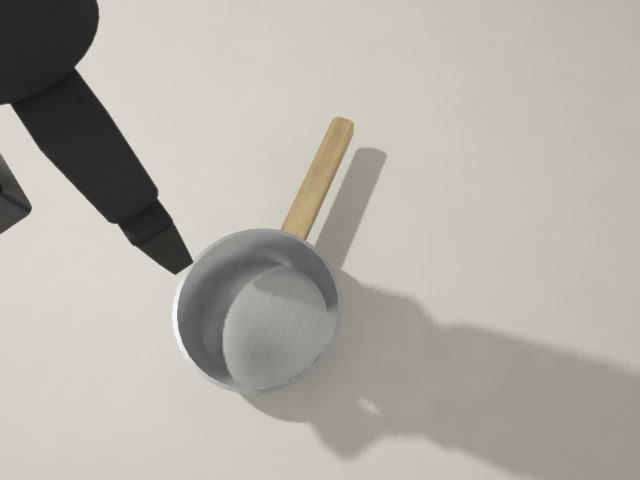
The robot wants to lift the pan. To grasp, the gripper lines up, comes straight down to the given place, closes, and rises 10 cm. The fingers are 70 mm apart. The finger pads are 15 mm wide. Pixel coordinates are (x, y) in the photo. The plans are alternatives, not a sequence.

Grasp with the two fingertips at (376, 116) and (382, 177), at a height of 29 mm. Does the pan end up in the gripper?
No.

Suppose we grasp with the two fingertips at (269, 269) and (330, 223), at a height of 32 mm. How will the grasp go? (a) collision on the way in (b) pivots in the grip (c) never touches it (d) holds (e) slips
b
